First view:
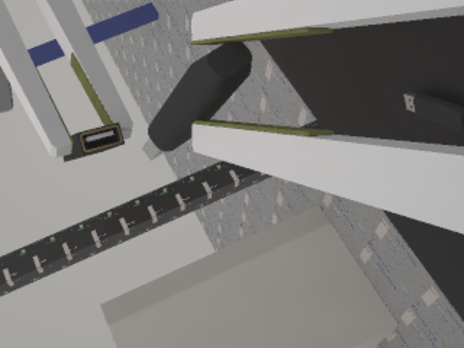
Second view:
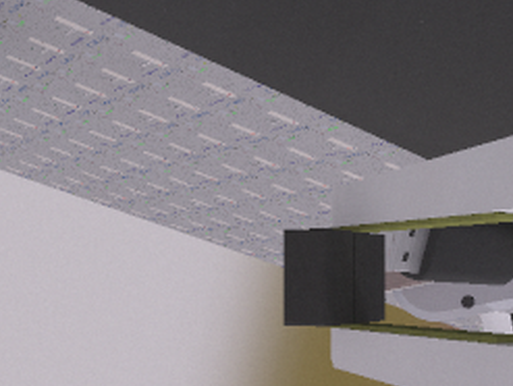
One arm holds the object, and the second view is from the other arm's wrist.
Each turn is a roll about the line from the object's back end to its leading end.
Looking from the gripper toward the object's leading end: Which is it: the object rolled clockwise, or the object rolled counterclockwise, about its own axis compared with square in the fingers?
Counterclockwise
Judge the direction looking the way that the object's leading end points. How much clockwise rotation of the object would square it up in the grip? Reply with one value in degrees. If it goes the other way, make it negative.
+31
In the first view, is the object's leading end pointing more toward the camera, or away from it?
Away
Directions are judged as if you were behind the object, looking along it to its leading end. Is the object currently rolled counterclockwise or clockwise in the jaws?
Counterclockwise
